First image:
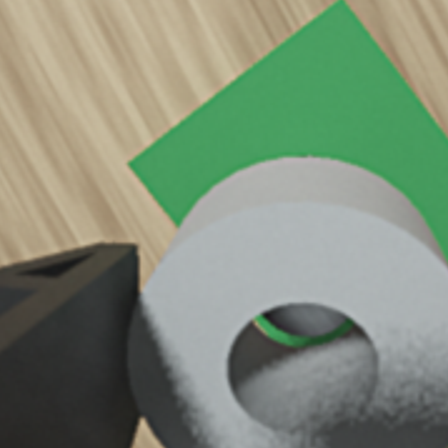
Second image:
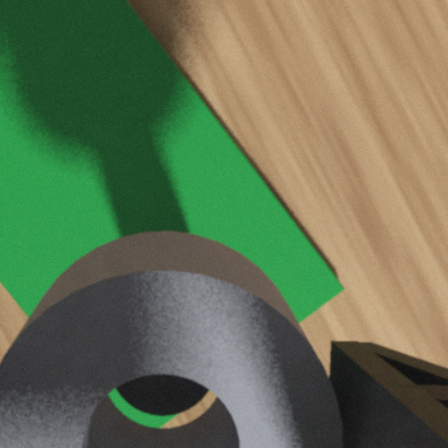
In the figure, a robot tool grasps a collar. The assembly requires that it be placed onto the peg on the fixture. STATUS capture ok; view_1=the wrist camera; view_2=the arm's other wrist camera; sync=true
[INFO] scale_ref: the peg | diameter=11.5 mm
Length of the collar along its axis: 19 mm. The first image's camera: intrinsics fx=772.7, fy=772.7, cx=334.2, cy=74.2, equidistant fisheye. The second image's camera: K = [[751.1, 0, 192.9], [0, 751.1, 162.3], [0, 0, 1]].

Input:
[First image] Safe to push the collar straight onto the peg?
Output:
Yes. It's lined up and straight, so slide it straight on.
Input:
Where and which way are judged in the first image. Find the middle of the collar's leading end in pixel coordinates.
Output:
(304, 293)
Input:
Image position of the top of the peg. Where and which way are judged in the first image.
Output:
(305, 288)
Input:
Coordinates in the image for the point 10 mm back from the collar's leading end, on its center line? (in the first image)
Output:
(303, 330)
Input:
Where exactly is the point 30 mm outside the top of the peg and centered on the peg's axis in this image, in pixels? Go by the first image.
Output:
(302, 433)
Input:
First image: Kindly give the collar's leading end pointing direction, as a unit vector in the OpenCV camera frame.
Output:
[-0.03, -0.09, 1.00]
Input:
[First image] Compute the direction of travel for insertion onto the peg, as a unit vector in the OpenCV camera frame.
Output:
[-0.03, -0.08, 1.00]
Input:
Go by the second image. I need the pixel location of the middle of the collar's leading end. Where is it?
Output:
(163, 369)
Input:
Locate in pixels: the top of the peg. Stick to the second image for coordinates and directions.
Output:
(163, 364)
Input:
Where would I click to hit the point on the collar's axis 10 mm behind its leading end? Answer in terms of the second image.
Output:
(162, 407)
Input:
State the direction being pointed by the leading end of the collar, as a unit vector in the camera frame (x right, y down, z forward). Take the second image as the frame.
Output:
[-0.03, -0.08, 1.00]
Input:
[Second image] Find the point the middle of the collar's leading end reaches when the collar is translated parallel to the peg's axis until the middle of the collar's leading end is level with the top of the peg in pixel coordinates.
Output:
(163, 364)
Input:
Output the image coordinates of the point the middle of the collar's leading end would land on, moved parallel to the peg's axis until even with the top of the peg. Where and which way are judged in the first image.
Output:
(304, 288)
